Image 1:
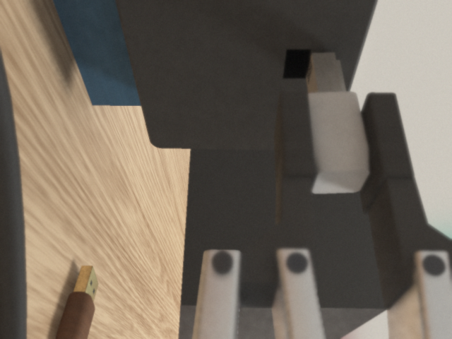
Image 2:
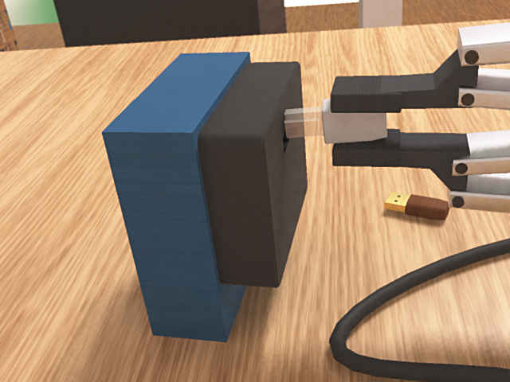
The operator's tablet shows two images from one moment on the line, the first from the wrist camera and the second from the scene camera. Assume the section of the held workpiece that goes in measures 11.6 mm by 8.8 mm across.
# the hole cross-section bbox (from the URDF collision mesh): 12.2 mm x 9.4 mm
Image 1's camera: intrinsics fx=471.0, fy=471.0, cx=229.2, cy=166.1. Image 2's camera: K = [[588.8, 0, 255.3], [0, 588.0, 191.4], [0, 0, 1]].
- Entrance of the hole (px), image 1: (296, 64)
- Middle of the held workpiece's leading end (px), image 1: (319, 65)
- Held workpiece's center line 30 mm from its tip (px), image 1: (334, 151)
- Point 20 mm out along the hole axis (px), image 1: (300, 116)
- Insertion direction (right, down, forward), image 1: [0.02, -0.84, 0.55]
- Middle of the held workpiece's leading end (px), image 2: (286, 124)
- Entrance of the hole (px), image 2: (286, 139)
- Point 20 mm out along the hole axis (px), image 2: (334, 140)
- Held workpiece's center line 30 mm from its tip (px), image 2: (361, 118)
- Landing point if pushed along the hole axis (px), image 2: (284, 124)
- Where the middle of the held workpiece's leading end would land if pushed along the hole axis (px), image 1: (319, 63)
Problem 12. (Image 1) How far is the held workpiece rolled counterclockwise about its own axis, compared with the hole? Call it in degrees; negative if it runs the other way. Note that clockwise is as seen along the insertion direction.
0
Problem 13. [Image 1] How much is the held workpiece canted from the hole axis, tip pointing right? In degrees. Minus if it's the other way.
-2
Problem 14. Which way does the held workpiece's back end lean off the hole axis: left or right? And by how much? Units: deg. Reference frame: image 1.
Right, 2 degrees
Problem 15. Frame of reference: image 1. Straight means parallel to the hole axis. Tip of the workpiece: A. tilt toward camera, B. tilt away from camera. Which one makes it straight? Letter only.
B
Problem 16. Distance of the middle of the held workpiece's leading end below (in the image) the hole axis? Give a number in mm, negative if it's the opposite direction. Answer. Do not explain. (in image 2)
-6
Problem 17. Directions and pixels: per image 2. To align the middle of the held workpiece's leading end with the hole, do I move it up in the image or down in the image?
Down
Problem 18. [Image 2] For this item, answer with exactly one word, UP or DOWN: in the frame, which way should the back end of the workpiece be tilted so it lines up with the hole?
DOWN
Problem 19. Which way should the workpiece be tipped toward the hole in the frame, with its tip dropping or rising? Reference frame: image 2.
rising
